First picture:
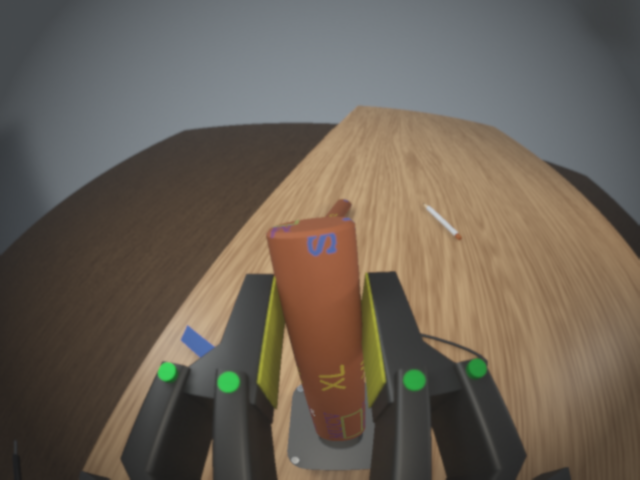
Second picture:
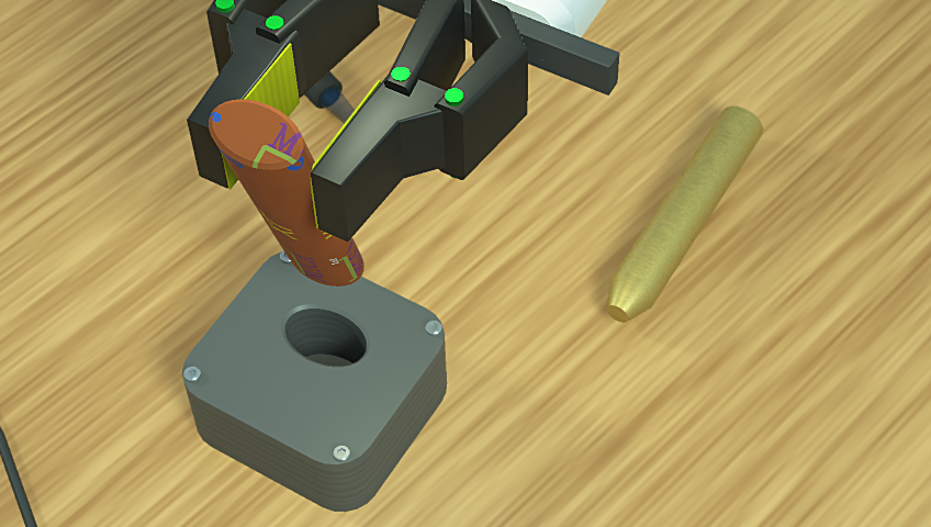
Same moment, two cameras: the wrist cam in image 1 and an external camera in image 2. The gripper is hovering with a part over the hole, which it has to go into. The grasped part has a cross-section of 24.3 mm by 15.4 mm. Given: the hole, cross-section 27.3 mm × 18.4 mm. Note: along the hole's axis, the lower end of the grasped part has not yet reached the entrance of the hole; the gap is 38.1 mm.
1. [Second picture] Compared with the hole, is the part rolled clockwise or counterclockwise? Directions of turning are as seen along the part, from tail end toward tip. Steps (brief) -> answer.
Across its tip, its midline runs from (314, 277) to (336, 238)
Matched to the hole, that would run from (313, 277) to (337, 238)
So it's rolled about 2° counterclockwise
Final answer: counterclockwise
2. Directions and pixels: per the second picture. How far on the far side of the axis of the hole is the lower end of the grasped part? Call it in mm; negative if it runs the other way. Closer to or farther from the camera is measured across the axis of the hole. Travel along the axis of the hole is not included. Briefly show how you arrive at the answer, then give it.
Tip at (325, 257), hole at (325, 335)
Gap along the axis ≈ 38.1 mm
Pushed straight in, it lands at (336, 332)
Its miss has a component of 1.3 px away from the camera
Scale that way ≈ 2.73 px/mm
Offset = 1.3 / 2.73 = 0.5 mm
Final answer: 0.5
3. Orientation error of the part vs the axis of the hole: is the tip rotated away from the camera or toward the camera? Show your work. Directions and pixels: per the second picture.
If it were straight, the part would be seen about 37° from end-on
It's seen about 19° from end-on
Its tail end leans 37 - 19 = 18° toward the camera, so its tip points away from the camera
Final answer: away
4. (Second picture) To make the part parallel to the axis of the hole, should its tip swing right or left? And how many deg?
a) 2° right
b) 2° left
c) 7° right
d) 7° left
d
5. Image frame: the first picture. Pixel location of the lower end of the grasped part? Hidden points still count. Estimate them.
(340, 429)
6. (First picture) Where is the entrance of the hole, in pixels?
(341, 434)
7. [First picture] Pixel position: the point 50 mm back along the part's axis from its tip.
(330, 364)
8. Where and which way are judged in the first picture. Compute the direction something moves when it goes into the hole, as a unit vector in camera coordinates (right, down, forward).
[0.02, 0.79, 0.61]
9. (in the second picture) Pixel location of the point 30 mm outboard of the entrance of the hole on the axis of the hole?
(316, 277)
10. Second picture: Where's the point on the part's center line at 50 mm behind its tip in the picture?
(294, 203)
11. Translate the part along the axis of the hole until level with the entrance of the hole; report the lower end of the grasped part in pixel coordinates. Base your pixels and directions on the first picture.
(337, 438)
